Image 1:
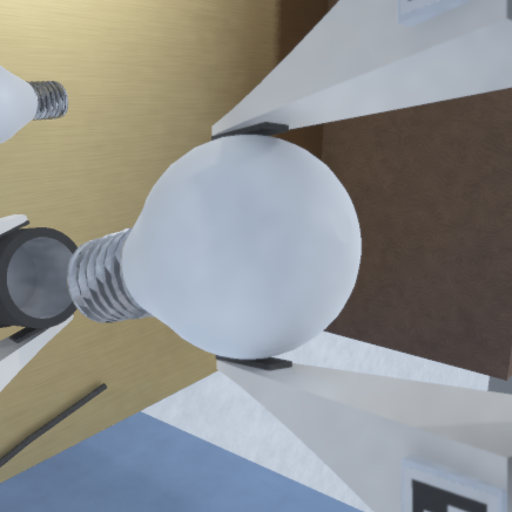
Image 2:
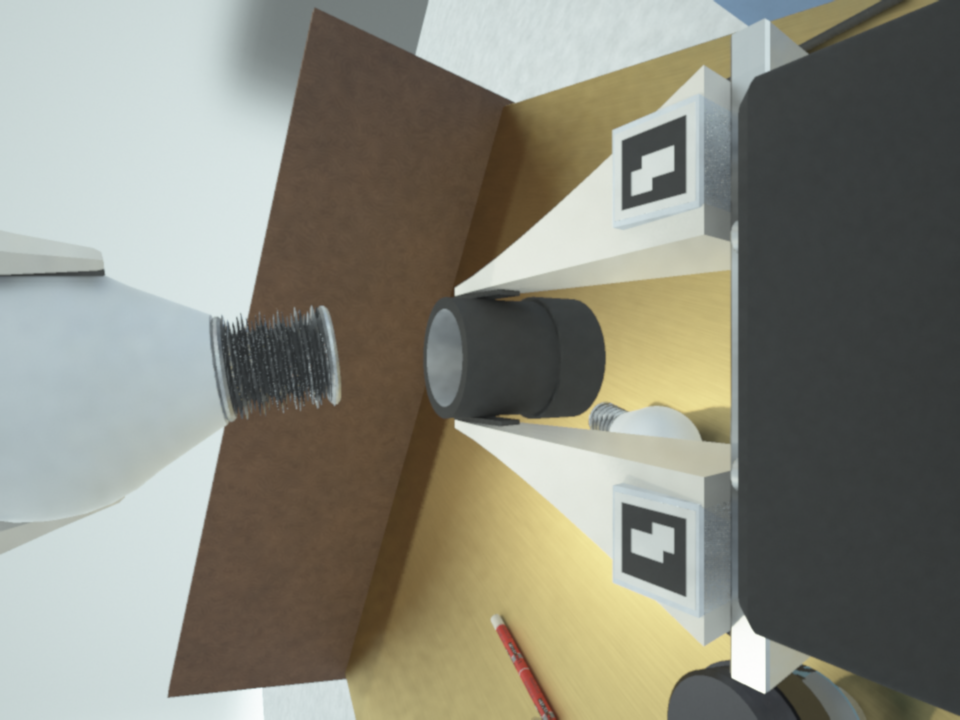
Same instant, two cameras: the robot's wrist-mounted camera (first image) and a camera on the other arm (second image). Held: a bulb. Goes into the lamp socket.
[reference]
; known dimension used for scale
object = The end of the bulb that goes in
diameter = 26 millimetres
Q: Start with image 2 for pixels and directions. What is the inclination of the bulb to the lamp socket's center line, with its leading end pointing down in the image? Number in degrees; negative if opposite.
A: -8
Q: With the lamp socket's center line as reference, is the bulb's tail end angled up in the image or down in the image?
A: Down
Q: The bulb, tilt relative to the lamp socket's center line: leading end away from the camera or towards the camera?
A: Towards
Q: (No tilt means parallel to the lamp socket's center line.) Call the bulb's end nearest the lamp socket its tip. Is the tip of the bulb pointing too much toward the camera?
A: Yes
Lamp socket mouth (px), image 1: (44, 277)
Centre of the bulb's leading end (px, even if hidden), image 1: (101, 281)
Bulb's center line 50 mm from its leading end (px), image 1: (224, 253)
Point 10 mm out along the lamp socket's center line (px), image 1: (62, 278)
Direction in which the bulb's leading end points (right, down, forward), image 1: [-0.76, 0.15, 0.63]
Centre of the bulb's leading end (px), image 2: (332, 354)
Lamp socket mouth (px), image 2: (443, 357)
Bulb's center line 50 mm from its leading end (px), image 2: (98, 385)
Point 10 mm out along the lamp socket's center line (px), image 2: (408, 357)
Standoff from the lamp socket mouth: 30 mm
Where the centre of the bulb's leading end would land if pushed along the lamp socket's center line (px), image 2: (444, 355)
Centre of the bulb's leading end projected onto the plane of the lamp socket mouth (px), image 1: (44, 280)
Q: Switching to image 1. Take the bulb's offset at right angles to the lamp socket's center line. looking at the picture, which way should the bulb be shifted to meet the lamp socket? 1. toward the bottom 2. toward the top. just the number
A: 2
